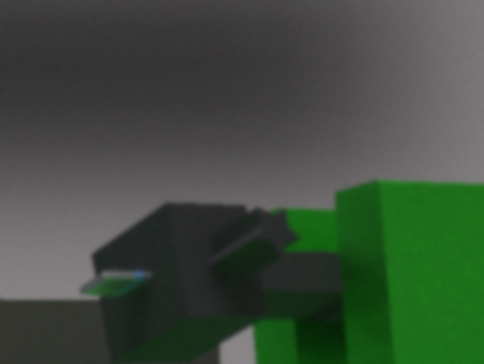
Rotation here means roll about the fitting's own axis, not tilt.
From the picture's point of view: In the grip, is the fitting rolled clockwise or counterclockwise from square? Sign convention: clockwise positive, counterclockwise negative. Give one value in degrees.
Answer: -11
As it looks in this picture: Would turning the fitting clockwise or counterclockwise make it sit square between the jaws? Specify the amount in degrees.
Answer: Clockwise, 11°
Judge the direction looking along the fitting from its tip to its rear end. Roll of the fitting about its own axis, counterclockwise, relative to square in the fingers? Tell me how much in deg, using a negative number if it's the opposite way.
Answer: 11
